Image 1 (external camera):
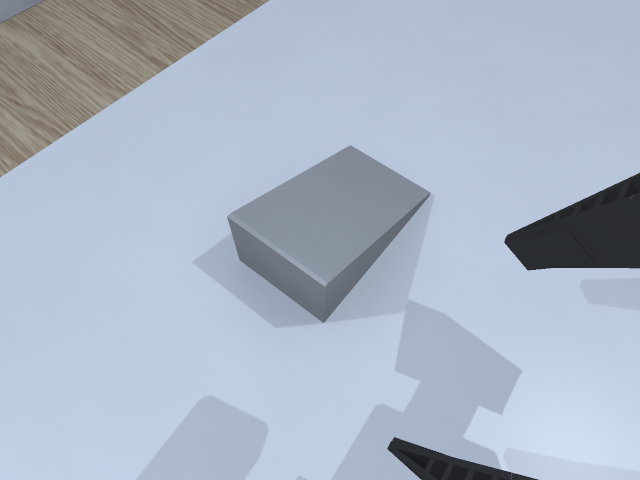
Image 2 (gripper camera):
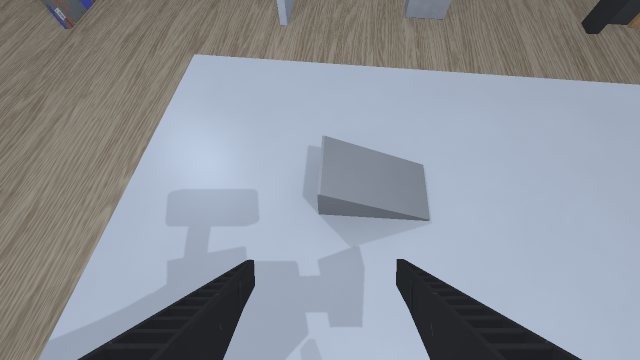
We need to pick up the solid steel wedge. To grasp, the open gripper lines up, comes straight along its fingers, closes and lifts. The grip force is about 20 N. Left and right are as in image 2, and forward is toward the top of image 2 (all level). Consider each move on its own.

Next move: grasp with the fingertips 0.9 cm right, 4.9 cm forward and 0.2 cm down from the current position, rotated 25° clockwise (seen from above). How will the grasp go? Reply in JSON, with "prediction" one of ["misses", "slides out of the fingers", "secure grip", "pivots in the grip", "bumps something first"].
{"prediction": "misses"}

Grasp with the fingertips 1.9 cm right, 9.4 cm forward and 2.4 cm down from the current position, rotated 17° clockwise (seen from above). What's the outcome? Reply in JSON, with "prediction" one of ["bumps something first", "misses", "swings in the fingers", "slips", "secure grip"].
{"prediction": "slips"}

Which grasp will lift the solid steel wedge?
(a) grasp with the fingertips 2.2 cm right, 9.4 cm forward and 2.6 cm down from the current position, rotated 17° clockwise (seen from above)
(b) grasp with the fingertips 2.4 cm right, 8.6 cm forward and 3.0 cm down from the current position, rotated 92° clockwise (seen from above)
(b)
